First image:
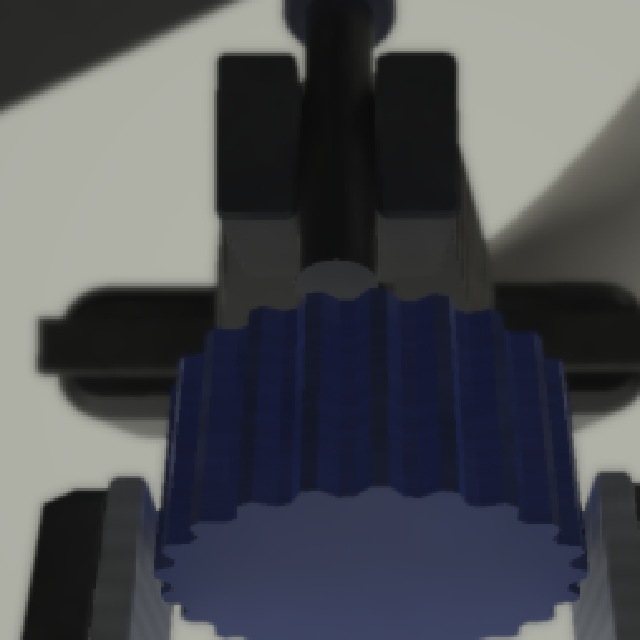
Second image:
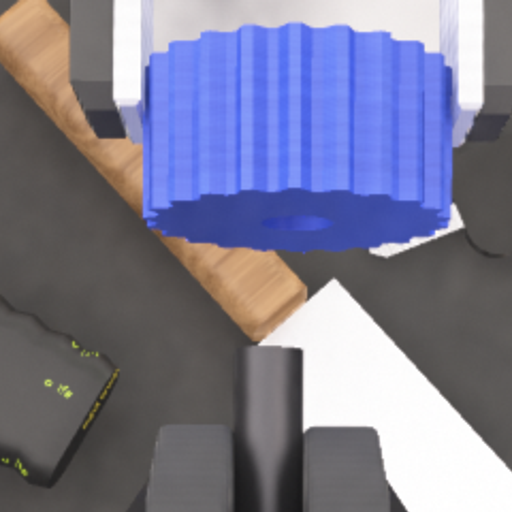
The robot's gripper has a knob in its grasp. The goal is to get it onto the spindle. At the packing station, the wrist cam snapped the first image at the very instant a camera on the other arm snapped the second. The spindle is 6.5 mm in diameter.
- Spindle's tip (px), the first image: (337, 285)
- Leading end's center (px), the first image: (370, 406)
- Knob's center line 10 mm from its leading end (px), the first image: (371, 533)
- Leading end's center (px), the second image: (297, 223)
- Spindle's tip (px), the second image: (269, 349)
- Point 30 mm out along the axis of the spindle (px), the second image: (271, 25)
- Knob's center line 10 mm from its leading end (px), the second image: (297, 116)
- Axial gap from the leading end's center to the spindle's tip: 1.2 cm
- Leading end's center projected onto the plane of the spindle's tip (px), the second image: (296, 351)
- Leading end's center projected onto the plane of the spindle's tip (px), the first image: (369, 275)

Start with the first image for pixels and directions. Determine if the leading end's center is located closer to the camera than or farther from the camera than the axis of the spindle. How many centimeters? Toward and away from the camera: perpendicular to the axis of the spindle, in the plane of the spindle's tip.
0.1 cm closer

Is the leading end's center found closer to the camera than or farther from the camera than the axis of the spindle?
Closer

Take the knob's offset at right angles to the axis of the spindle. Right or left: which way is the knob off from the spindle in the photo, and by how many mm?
Right, 3 mm

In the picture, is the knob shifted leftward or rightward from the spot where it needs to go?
It's shifted rightward.
